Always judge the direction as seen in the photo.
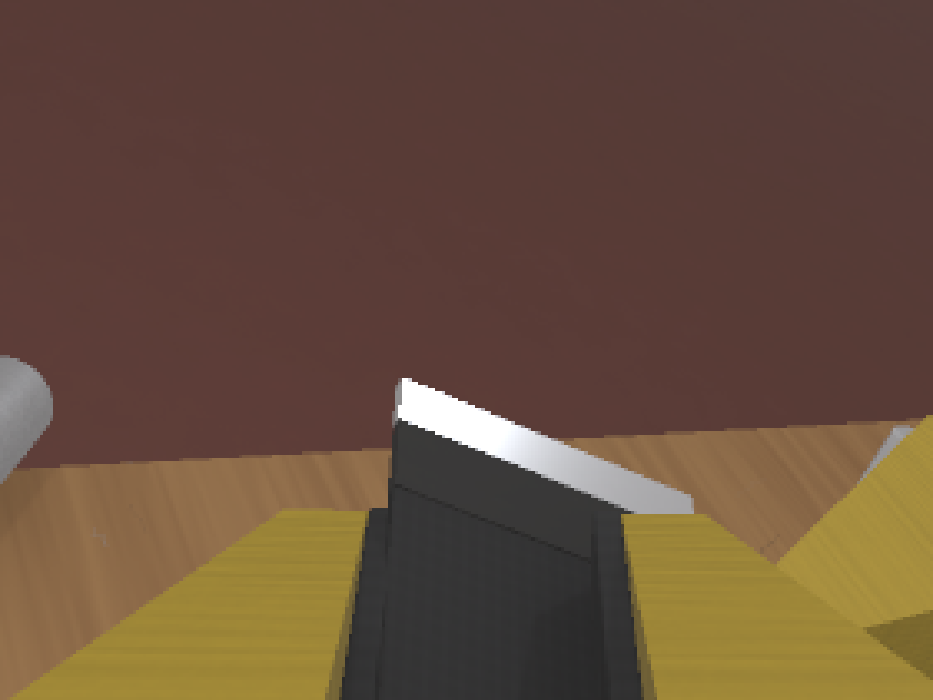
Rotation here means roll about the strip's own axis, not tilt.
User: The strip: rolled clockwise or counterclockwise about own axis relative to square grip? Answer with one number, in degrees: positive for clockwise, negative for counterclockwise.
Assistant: 29.0
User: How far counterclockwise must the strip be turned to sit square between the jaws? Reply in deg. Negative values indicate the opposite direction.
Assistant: 29.0
